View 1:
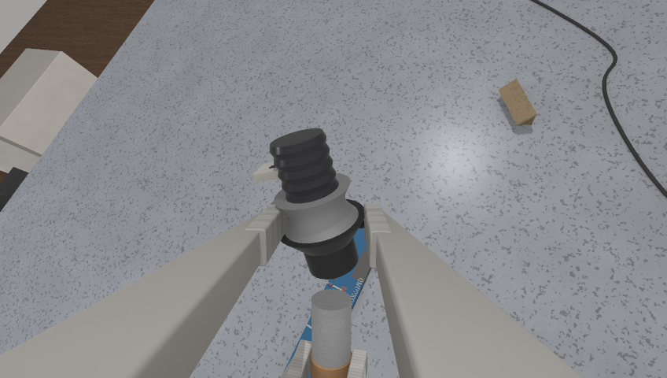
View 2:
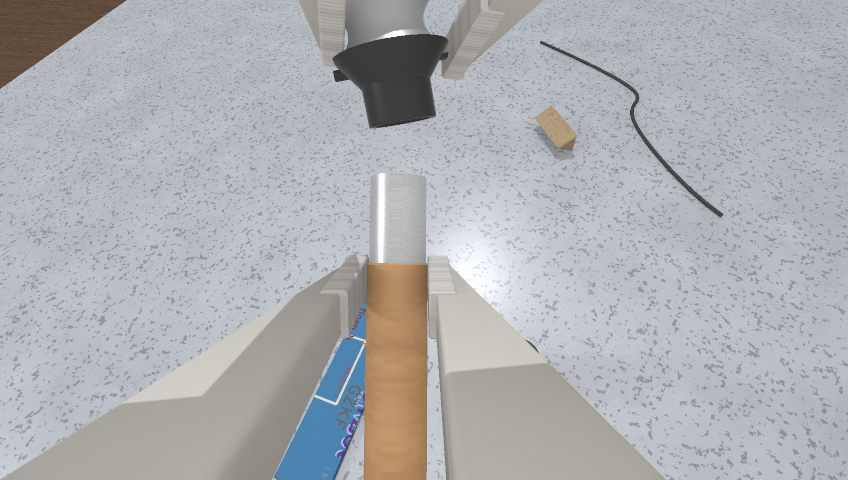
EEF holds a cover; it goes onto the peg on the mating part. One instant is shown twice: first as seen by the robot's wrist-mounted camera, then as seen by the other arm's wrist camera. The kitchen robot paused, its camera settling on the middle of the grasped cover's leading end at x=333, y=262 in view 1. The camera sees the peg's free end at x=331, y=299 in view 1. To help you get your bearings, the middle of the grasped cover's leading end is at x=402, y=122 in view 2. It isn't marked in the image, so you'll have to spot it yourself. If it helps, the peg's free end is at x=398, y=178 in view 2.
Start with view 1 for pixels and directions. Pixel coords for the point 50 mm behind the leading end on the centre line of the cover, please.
x=304, y=164
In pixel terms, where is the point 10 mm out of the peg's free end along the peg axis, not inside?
x=331, y=279
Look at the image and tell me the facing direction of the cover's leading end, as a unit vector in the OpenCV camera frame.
[0.24, 0.90, 0.37]
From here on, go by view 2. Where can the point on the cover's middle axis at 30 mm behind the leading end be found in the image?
x=386, y=30
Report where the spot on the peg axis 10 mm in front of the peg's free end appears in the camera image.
x=398, y=150
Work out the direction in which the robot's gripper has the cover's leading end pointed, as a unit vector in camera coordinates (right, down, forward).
[0.18, 0.96, 0.21]
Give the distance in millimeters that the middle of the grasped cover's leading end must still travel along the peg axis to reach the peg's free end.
19.6 mm
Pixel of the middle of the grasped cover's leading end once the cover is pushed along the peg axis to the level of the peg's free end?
x=402, y=177
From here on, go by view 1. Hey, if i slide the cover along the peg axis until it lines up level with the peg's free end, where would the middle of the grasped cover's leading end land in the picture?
x=333, y=300
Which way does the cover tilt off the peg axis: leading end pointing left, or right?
Right
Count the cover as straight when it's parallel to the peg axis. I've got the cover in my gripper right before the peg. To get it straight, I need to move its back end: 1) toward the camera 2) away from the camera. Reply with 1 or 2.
2
